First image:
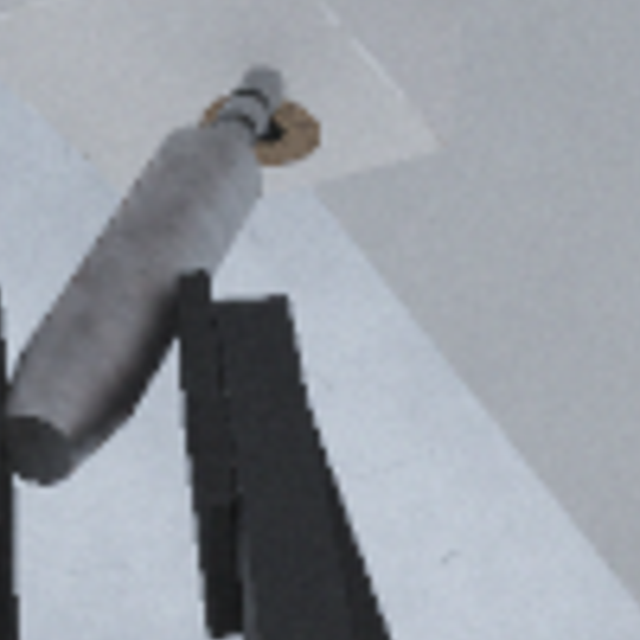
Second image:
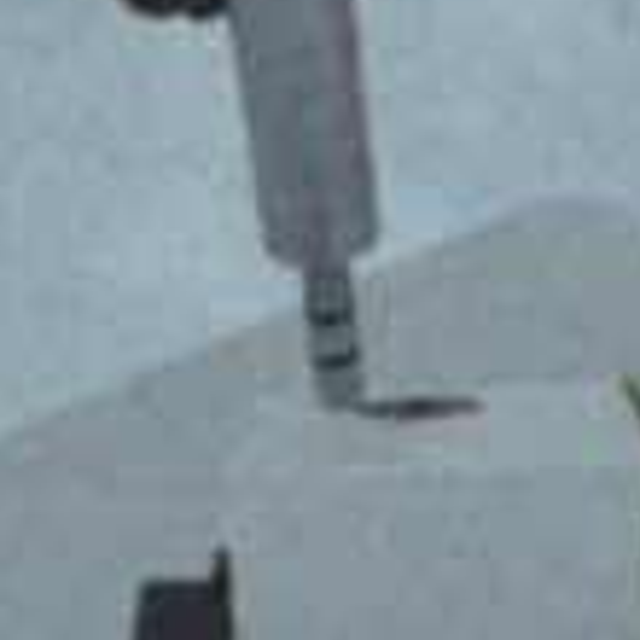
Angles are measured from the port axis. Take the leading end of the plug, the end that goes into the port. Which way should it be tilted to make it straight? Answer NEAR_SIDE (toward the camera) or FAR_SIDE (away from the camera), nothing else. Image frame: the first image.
NEAR_SIDE
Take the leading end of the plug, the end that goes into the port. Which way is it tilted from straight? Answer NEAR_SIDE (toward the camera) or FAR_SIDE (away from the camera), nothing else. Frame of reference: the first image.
FAR_SIDE
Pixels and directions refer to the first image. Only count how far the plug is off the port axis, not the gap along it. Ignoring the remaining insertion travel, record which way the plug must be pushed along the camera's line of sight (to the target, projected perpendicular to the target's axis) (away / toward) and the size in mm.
Away, 8.9 mm
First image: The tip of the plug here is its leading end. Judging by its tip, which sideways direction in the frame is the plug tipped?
Right
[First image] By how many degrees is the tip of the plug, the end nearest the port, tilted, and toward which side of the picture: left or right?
13° to the right
